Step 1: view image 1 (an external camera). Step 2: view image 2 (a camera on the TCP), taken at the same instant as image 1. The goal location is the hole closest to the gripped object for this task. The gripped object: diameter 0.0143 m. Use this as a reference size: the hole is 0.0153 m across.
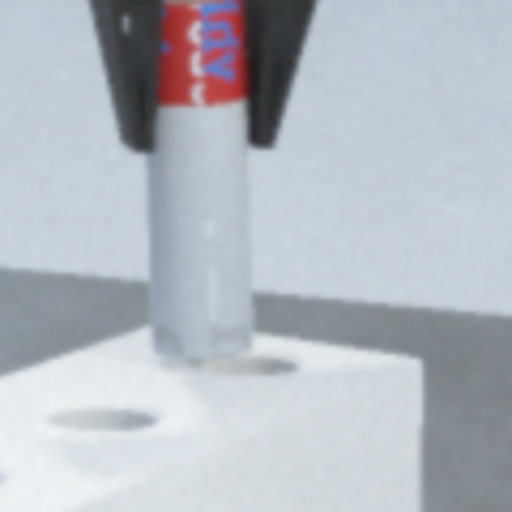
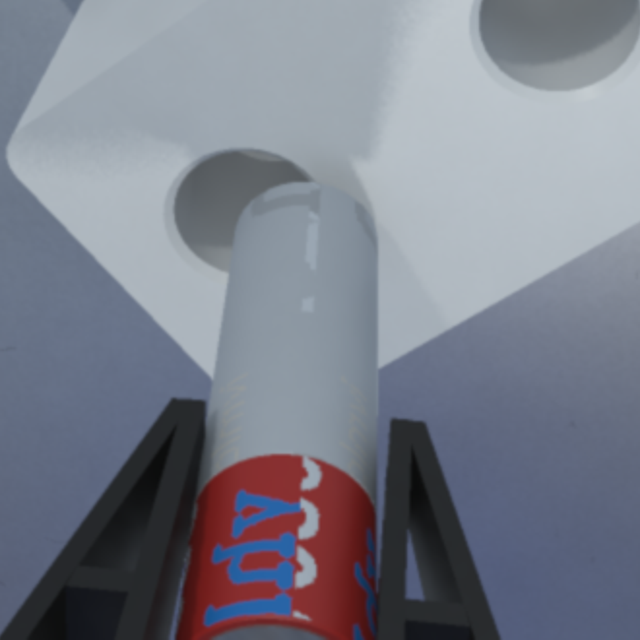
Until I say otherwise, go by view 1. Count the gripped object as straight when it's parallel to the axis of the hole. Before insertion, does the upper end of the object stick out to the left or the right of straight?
left
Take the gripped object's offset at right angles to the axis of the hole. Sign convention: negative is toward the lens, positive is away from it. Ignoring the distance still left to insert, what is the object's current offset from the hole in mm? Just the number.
-1.8
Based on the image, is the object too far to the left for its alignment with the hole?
Yes
